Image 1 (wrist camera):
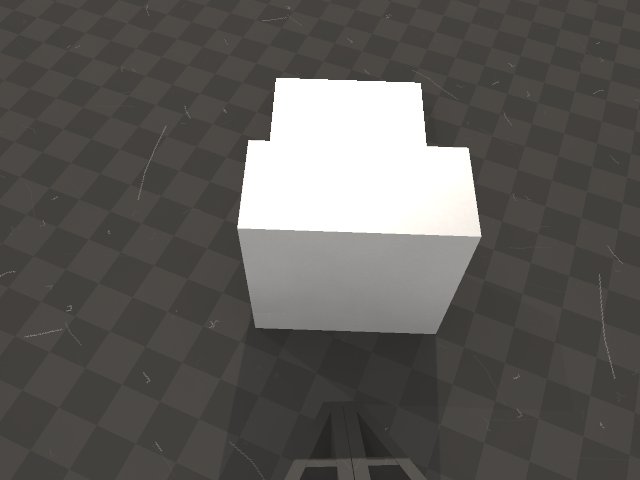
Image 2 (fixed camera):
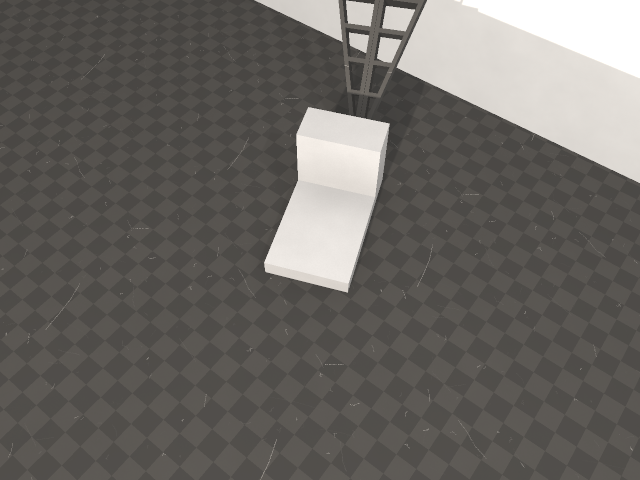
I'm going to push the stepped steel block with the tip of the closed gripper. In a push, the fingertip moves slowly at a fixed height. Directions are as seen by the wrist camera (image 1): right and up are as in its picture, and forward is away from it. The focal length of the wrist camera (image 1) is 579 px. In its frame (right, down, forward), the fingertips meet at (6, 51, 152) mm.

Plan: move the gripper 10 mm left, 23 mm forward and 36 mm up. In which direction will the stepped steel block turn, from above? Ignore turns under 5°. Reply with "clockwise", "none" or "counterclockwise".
clockwise
